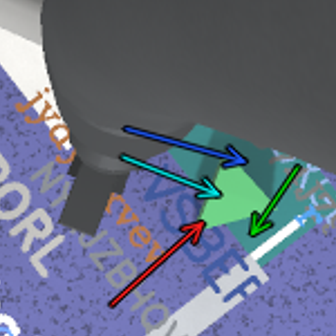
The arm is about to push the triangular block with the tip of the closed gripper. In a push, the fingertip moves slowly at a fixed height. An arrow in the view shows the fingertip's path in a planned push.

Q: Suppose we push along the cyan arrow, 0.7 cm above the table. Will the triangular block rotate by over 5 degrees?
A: No.
